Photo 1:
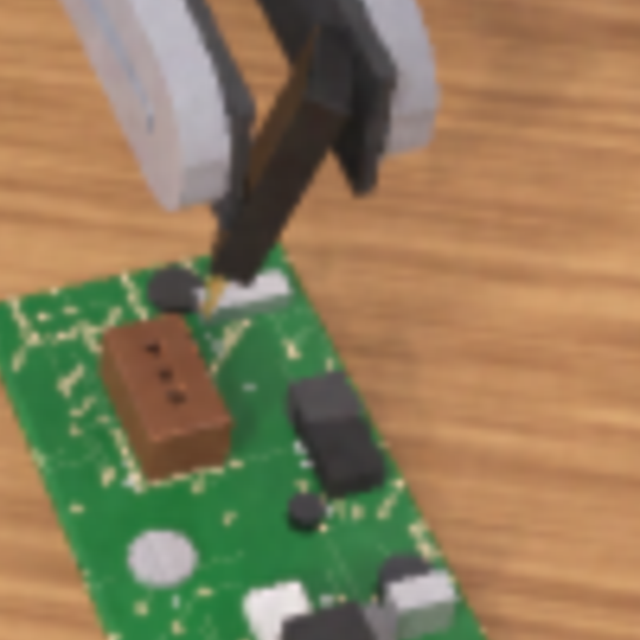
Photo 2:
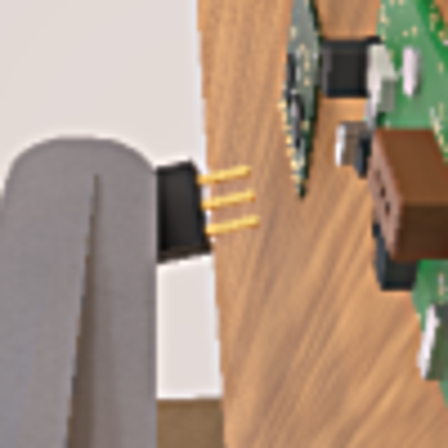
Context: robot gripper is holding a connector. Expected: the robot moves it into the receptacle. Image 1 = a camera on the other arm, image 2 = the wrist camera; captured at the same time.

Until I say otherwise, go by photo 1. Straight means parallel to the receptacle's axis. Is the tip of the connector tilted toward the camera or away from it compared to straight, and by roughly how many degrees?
Toward the camera, 4°
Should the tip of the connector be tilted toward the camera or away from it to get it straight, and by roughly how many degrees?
Away from the camera, 4°
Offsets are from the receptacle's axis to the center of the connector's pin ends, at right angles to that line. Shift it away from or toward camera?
Away
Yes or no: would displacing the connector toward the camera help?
No
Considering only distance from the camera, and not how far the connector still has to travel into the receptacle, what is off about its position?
It is too close to the camera
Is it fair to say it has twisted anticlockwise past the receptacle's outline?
No
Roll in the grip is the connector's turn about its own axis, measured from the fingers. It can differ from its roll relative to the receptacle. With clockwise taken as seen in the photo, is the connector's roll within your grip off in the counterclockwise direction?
No
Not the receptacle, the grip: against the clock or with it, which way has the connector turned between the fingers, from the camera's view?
with
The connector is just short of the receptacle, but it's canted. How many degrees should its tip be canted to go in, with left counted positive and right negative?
-17°
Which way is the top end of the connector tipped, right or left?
It's tipped right.
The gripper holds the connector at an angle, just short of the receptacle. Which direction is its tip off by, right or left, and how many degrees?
Left, 17 degrees
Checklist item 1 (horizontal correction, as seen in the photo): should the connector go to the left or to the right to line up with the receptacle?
Left
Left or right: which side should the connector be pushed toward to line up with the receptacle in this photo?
left
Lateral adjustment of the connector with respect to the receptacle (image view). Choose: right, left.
Left
